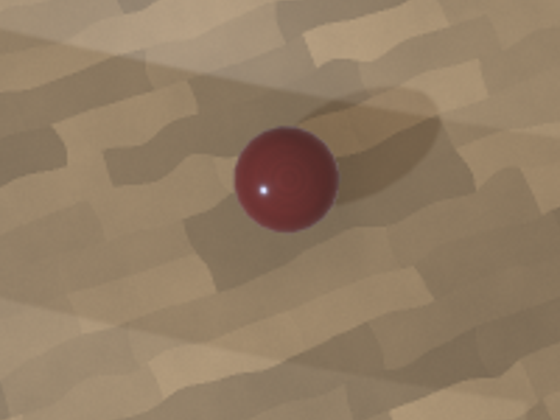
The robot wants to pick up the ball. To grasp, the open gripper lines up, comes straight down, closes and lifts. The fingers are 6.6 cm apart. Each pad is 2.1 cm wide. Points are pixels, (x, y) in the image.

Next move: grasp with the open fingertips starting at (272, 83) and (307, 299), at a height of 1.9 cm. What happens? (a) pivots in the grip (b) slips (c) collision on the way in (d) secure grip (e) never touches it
d
